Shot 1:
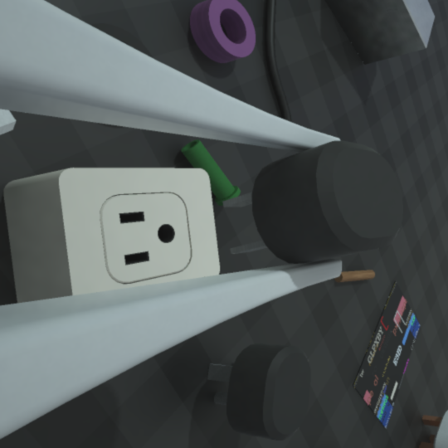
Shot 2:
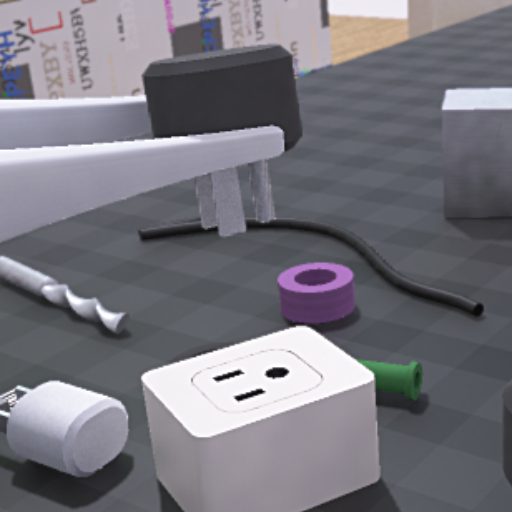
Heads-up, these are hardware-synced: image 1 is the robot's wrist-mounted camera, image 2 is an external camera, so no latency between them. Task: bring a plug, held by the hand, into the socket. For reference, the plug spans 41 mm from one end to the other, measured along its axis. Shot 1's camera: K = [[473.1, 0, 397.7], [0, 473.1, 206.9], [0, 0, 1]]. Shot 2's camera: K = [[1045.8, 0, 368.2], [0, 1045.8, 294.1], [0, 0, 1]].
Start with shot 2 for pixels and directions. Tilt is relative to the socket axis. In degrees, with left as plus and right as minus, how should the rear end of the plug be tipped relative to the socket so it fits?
-3°
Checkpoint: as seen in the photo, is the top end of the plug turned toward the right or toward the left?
left
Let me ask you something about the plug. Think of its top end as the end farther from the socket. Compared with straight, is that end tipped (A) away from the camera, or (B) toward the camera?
A
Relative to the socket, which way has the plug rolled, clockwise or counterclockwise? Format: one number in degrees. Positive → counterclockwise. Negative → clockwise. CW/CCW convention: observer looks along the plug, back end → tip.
-4
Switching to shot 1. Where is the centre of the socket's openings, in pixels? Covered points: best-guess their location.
(150, 235)
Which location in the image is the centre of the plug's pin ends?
(249, 226)
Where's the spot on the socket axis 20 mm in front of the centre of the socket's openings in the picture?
(192, 231)
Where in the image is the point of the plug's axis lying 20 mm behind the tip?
(304, 211)
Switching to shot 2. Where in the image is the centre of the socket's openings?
(256, 379)
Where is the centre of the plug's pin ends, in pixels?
(243, 225)
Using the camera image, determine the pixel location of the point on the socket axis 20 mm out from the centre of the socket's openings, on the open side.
(249, 309)
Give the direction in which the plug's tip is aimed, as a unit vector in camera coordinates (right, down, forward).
[0.12, 0.95, 0.30]
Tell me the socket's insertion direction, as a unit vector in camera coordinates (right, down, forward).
[0.05, 0.91, 0.40]
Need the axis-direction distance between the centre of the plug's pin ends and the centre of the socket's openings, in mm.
42.2
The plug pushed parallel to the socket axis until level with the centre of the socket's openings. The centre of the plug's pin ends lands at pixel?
(260, 378)
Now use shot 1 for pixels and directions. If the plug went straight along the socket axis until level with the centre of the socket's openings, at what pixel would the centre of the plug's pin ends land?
(152, 235)
